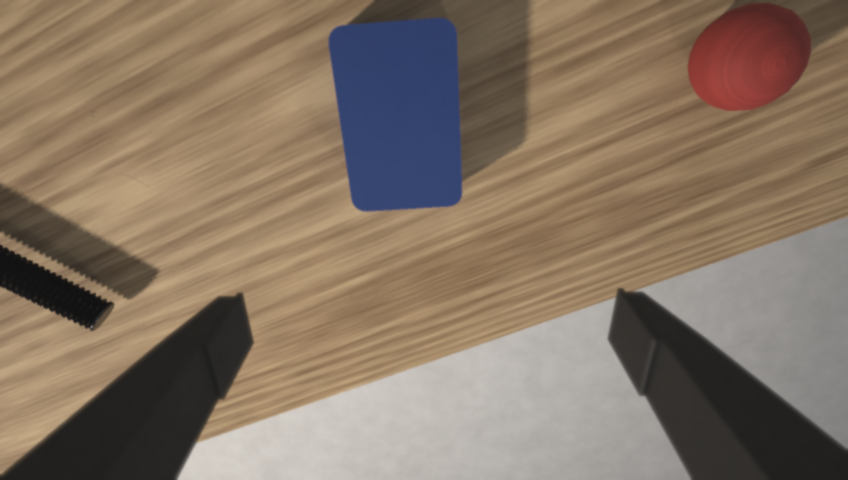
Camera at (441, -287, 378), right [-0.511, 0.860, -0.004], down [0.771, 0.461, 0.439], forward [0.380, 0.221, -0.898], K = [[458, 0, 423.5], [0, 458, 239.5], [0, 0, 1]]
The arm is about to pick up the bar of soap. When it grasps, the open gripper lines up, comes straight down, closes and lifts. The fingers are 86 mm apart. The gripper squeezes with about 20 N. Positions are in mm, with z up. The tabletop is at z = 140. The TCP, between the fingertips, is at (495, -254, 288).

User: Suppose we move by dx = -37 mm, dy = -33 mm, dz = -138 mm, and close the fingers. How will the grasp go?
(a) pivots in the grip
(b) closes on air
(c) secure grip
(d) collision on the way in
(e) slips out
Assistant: c
